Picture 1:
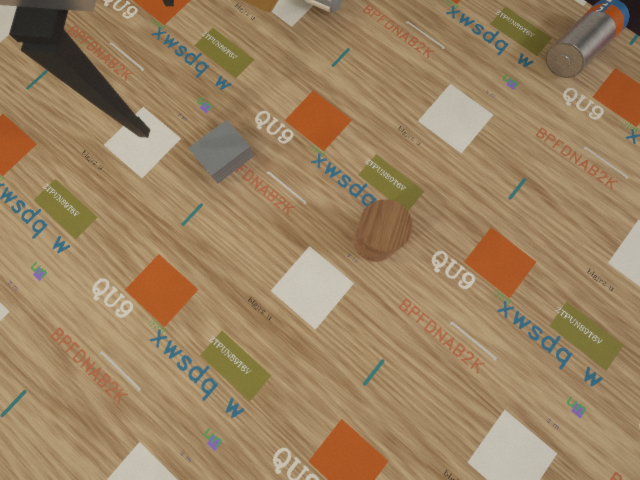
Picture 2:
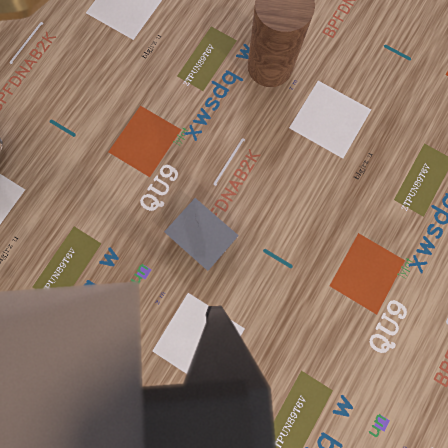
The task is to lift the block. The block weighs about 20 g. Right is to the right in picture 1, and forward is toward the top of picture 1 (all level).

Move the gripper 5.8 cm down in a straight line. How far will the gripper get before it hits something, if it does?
About 4.8 cm
